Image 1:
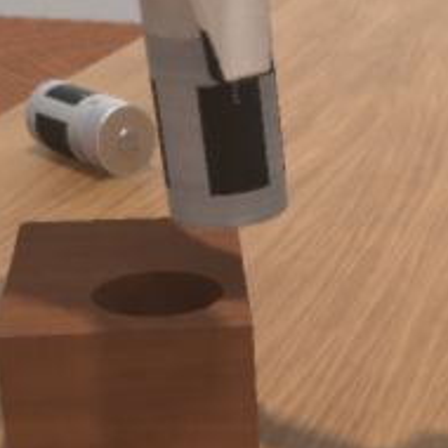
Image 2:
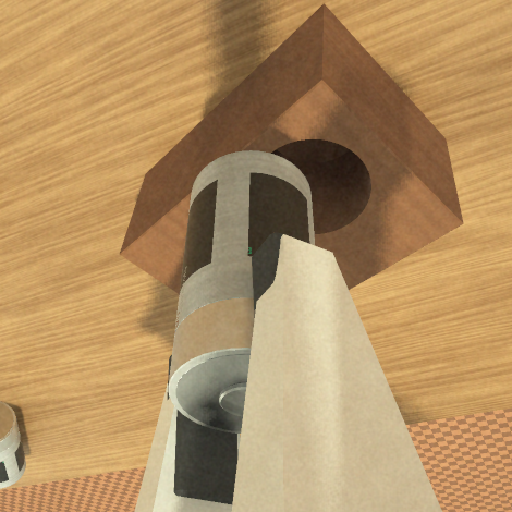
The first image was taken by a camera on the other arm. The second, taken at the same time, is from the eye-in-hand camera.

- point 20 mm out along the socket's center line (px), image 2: (309, 245)
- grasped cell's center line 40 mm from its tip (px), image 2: (247, 348)
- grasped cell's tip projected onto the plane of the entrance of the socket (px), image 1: (233, 287)
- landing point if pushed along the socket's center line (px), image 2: (257, 151)
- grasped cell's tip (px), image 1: (229, 209)
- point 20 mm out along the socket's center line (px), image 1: (150, 205)
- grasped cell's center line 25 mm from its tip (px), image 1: (215, 94)
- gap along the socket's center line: 18 mm
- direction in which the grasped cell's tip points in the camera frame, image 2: [0.02, -0.77, 0.64]
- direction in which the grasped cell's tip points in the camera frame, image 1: [0.04, 0.85, 0.53]
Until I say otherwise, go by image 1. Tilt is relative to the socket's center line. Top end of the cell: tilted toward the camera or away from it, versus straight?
Toward
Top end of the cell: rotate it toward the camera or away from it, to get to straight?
Away
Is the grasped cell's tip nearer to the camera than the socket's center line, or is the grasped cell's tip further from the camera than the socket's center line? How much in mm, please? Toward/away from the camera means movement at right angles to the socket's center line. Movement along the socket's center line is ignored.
further, 2 mm
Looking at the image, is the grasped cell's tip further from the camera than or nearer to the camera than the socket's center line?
further
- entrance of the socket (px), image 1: (157, 293)
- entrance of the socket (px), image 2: (311, 190)
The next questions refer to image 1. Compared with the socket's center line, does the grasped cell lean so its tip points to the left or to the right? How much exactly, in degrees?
right, 4°
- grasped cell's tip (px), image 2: (251, 199)
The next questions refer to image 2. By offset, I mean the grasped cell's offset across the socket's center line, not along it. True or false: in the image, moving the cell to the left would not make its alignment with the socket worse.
False
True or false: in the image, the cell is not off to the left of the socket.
False
